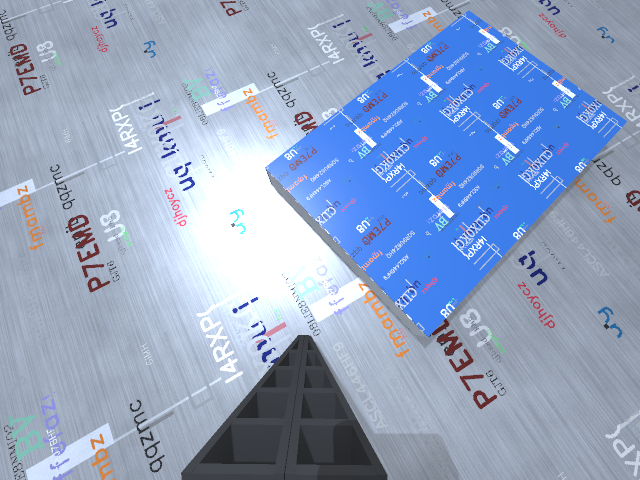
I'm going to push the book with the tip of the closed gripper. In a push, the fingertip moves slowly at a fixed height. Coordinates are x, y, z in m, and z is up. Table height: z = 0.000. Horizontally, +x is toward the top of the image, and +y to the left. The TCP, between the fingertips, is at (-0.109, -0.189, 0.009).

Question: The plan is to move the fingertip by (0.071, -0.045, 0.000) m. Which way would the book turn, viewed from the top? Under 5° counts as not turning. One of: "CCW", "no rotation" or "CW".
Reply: no rotation
